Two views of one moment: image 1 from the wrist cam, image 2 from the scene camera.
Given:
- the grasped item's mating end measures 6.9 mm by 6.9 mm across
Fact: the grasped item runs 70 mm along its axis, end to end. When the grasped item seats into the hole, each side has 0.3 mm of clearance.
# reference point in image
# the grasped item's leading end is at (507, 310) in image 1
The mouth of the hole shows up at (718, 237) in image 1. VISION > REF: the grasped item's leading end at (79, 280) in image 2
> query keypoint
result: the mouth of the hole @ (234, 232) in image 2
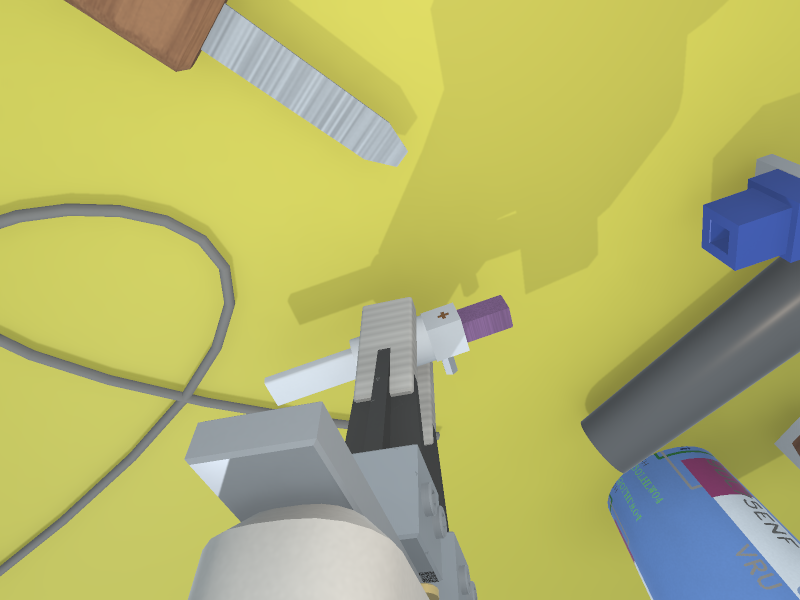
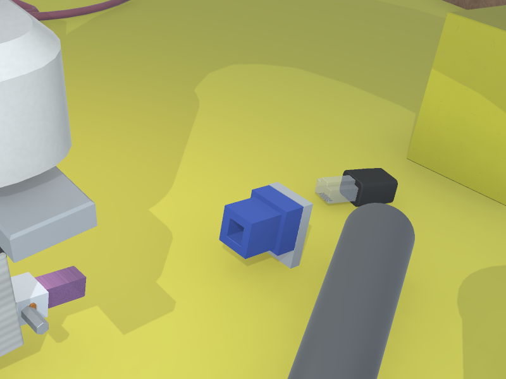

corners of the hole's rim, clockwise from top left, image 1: (710, 220), (729, 231), (727, 254), (709, 242)
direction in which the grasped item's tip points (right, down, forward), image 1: [0.94, -0.33, -0.02]
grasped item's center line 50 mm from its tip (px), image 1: (339, 368)
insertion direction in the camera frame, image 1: [0.95, -0.33, -0.02]

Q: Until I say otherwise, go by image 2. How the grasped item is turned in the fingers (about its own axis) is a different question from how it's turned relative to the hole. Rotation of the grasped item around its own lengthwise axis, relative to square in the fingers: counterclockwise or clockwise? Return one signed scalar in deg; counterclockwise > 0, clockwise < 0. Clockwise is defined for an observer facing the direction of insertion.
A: 4
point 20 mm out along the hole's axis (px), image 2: (190, 246)
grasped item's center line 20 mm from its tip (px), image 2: (17, 300)
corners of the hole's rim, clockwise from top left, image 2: (229, 218), (243, 227), (240, 246), (226, 236)
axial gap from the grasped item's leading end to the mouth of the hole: 62.5 mm
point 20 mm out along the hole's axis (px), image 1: (650, 260)

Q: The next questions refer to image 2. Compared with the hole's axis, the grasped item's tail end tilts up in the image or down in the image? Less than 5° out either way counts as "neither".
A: neither
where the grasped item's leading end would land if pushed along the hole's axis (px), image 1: (719, 237)
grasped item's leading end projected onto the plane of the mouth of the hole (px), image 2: (235, 231)
